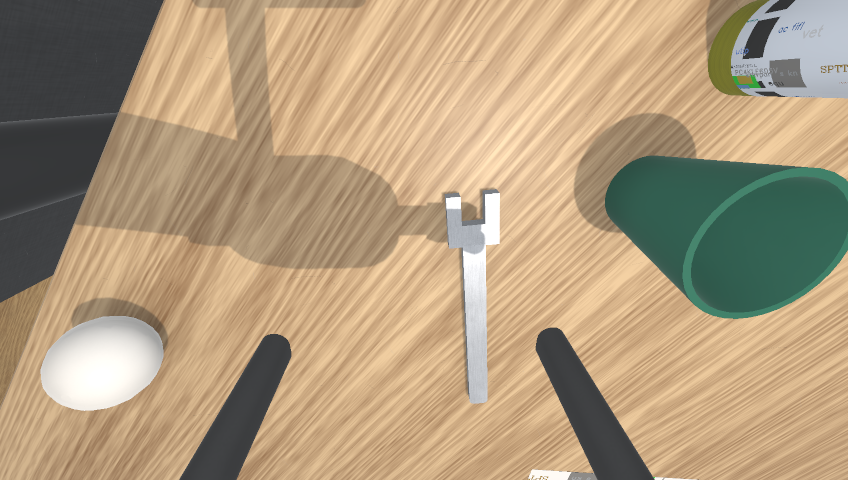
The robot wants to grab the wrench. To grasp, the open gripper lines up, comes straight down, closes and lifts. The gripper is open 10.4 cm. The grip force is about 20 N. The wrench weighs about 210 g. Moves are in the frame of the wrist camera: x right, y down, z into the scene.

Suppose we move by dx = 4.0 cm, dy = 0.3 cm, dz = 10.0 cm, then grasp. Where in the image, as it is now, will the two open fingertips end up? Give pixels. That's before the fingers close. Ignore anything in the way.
[401, 307] and [544, 304]

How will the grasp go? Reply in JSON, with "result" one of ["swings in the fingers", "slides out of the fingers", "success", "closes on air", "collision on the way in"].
{"result": "success"}

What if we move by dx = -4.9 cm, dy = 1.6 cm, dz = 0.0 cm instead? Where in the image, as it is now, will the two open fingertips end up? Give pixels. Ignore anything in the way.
[174, 383] and [420, 376]

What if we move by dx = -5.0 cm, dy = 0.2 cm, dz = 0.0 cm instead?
[173, 350] and [419, 344]

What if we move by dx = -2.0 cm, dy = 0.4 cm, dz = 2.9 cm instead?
[275, 335] and [478, 330]

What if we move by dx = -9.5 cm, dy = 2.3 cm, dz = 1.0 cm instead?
[89, 390] and [321, 383]
